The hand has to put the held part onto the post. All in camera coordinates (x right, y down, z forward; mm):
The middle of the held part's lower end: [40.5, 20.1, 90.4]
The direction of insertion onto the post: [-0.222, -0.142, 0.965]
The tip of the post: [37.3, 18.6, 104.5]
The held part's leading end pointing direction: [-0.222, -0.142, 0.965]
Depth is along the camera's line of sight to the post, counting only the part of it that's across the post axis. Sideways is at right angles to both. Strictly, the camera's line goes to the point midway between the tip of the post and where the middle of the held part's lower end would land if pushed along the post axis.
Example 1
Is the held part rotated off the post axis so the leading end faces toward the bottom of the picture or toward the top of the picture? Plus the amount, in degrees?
0 degrees

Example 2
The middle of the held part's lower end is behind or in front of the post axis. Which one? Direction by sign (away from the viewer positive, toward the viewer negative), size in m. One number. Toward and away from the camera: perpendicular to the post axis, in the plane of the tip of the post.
-0.0004

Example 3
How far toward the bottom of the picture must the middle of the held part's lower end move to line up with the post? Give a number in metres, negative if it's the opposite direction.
0.0005
